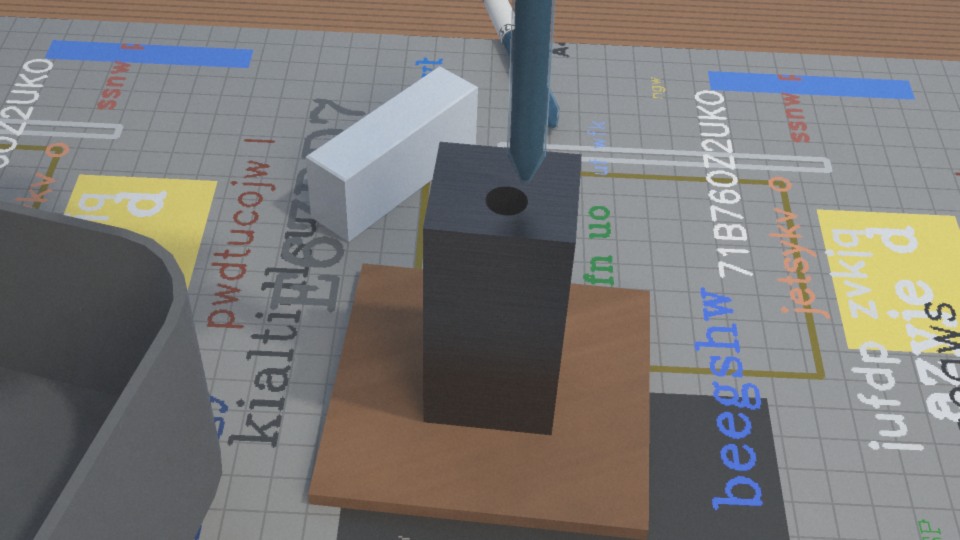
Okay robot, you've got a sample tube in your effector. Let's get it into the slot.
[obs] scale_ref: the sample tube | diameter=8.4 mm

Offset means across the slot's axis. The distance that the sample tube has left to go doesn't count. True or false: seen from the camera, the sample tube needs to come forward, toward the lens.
True
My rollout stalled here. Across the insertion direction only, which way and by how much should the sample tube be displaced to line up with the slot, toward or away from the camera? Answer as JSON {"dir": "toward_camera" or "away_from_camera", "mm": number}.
{"dir": "toward_camera", "mm": 0.7}
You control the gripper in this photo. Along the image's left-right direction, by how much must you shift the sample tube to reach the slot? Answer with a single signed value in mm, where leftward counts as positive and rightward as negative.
+3.7 mm
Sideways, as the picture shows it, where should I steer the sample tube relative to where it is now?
Further left
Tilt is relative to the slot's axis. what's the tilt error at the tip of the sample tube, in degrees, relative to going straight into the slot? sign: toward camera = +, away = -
+5°
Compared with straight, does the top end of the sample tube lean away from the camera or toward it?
away
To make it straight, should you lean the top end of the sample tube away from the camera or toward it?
toward
